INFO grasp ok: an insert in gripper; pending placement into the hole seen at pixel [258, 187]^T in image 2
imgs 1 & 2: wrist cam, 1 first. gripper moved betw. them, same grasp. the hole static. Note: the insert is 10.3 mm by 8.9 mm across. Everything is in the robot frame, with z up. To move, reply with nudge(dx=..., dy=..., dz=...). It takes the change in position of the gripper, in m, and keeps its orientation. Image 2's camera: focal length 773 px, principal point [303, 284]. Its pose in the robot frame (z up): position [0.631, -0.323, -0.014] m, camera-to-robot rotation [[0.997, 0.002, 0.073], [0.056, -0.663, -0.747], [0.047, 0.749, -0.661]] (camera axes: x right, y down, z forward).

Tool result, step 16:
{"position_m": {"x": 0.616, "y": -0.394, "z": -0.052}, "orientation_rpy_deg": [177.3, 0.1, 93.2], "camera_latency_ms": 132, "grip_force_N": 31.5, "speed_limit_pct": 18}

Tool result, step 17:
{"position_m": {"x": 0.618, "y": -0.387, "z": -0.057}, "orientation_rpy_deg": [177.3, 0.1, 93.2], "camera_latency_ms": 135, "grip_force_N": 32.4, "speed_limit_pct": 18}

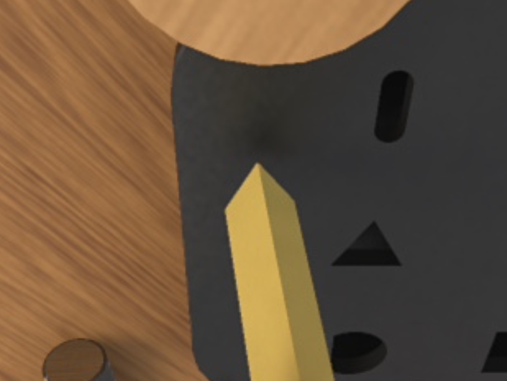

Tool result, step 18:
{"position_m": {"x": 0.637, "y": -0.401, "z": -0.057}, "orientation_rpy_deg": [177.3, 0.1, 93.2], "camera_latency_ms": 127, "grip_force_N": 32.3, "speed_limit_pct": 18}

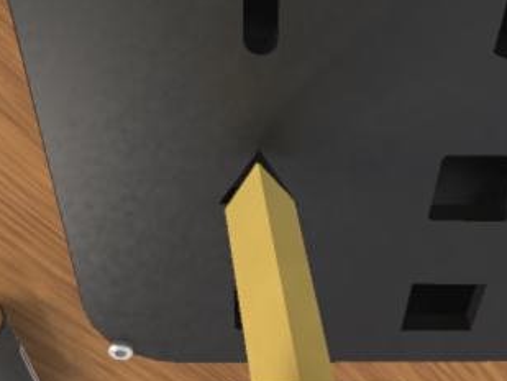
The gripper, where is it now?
{"x": 0.637, "y": -0.401, "z": -0.057}
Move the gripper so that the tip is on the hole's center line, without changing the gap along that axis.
nudge(dx=0.000, dy=-0.004, dz=0.000)
